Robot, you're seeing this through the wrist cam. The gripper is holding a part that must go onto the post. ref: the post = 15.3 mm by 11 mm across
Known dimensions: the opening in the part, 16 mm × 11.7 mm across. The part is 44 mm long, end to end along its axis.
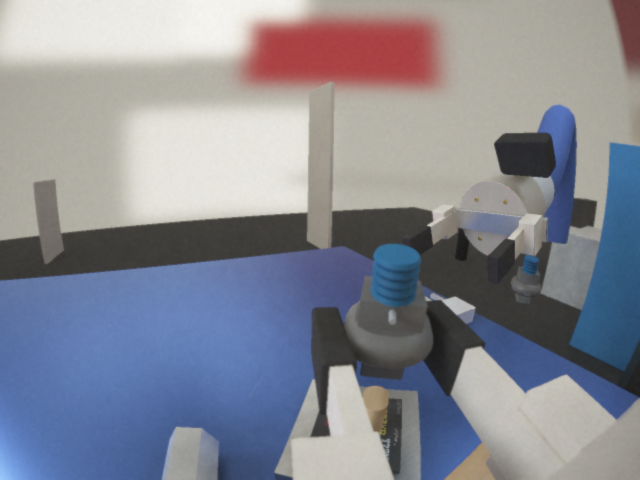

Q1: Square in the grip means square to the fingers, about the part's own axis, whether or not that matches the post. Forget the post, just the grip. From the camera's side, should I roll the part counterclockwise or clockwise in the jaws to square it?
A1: counterclockwise
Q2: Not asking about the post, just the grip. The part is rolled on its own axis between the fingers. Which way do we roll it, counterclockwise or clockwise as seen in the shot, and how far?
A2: Counterclockwise, 19°
